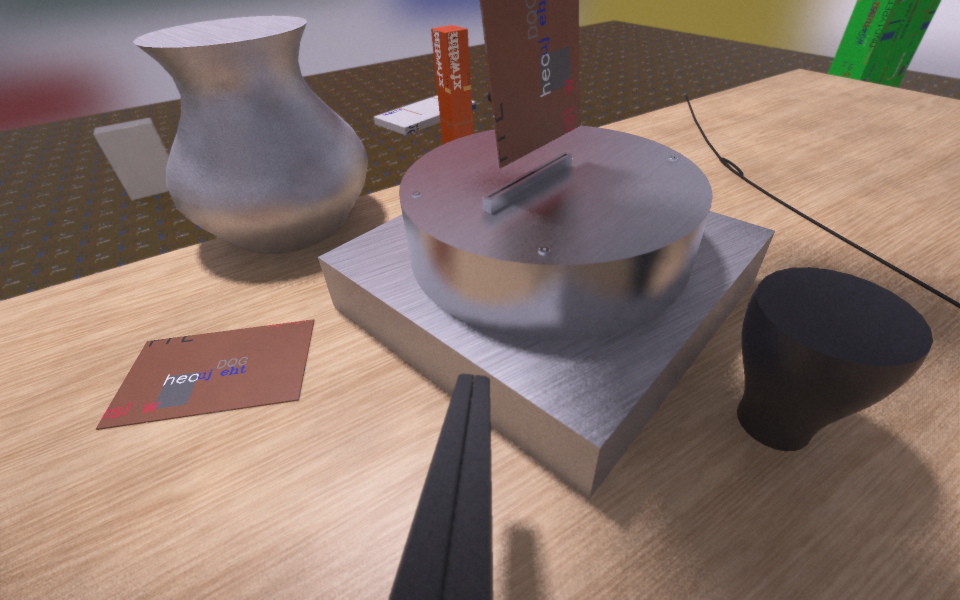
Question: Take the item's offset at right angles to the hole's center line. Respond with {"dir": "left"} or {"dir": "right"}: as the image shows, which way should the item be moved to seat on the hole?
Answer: {"dir": "left"}
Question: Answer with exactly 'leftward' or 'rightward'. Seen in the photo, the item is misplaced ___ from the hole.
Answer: rightward
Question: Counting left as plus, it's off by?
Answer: -5 mm
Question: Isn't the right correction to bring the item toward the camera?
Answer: Yes
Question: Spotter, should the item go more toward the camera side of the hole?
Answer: Yes
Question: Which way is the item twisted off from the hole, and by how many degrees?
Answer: Clockwise, 2.4°
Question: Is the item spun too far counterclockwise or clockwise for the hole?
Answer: Clockwise
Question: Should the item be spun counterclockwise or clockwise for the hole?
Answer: Counterclockwise
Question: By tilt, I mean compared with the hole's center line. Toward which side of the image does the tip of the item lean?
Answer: Right
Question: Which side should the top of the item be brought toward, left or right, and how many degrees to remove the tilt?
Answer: Right, 5.3°
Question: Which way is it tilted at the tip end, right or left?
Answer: right
